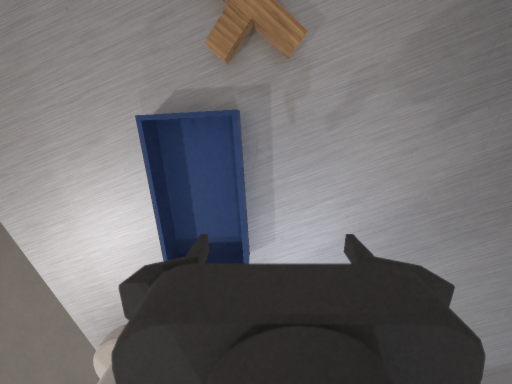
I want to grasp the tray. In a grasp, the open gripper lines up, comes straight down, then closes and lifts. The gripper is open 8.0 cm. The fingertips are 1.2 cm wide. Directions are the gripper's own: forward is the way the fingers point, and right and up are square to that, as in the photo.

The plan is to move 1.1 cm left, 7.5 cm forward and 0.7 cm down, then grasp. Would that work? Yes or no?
Yes

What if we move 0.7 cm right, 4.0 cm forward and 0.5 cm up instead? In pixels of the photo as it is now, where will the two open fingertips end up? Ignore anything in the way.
(227, 210) and (335, 210)

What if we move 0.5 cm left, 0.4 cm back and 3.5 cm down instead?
(202, 297) and (332, 297)

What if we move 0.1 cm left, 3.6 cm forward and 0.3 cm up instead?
(216, 214) and (327, 214)

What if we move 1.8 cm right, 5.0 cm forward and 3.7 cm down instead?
(245, 252) and (341, 252)
